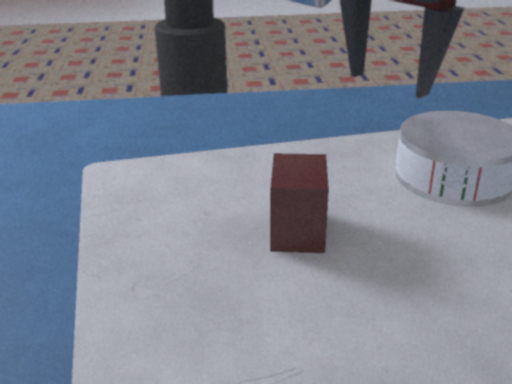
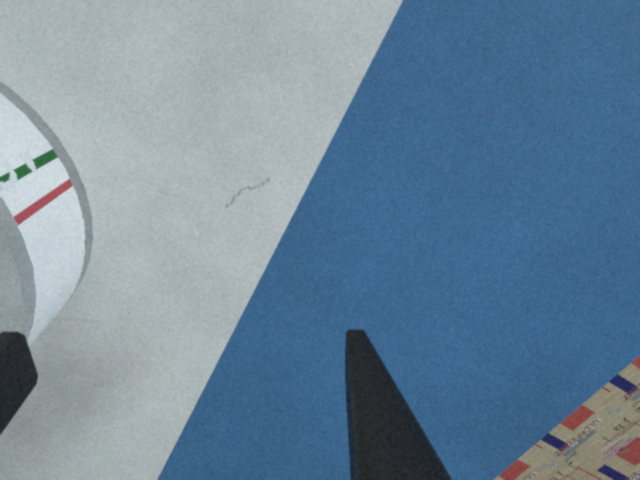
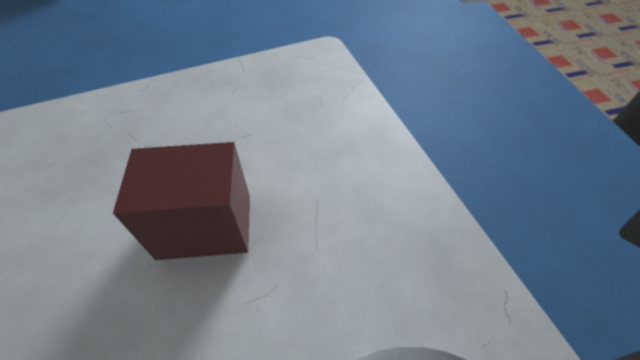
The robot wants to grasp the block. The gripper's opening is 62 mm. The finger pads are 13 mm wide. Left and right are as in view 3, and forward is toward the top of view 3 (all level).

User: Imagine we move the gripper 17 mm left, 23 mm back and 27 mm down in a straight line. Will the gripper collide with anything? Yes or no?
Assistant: Yes
